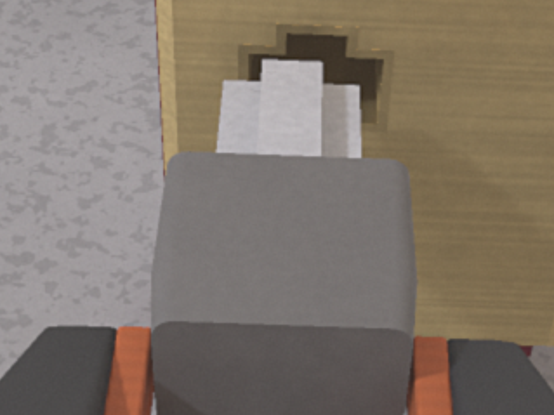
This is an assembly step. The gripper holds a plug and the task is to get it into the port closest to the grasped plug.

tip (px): (290, 113)
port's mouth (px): (314, 89)
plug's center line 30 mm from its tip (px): (281, 359)
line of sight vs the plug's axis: 35°
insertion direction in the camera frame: [0.00, -0.70, 0.71]
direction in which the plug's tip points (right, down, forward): [0.00, -0.70, 0.72]
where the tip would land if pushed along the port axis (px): (291, 83)
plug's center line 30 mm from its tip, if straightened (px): (282, 359)
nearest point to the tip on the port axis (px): (314, 118)

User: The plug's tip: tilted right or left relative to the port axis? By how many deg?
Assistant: 0°

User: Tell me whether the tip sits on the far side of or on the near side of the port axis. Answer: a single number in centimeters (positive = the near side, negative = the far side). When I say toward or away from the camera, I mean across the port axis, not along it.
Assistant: 0.05

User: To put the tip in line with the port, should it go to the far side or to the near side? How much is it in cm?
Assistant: far side, 0.05 cm
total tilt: 0°
